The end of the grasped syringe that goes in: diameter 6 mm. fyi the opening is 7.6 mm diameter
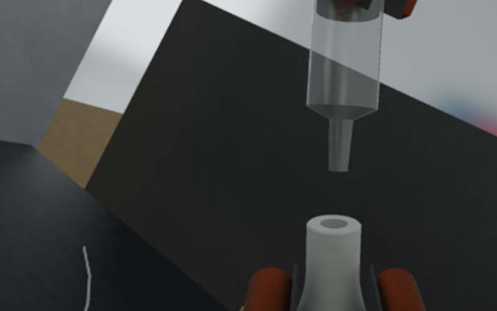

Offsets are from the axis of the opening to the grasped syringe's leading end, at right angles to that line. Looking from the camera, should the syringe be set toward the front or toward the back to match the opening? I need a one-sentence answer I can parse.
It should be set toward the back.
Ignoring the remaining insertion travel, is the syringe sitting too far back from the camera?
No.
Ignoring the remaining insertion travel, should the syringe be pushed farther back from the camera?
Yes.
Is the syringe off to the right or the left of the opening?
It's off to the right.
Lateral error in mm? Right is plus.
0.7 mm
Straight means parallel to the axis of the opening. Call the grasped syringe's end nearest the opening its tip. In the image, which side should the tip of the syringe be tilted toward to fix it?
Right
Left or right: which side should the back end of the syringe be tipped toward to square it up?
Left
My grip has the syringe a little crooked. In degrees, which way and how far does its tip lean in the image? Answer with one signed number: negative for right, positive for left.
2°
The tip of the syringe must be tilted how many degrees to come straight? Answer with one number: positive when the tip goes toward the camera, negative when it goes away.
-10°
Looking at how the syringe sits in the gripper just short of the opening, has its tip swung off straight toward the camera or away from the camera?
Its tip has swung 10° toward the camera.
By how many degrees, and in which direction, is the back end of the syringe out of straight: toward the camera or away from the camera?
10°, away from the camera
